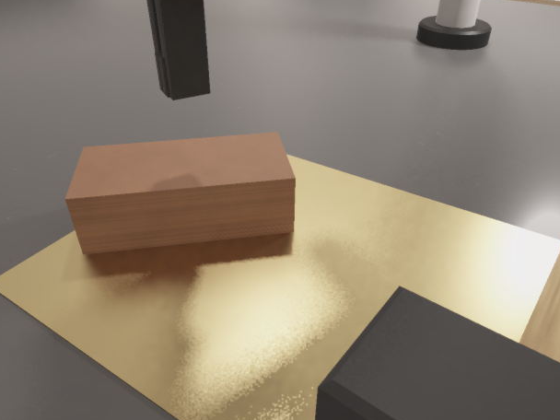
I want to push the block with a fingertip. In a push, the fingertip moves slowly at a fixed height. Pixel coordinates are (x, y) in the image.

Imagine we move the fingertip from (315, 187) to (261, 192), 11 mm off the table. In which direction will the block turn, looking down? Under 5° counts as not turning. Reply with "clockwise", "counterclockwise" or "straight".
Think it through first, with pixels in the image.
In the image, it goes mostly left.
The center of mass is at (187, 188). Projected to the push's height, it's at (188, 199).
The push's line passes through the center of mass.
Pushing left, through the center of mass, slides it with almost no turn.
Answer: straight
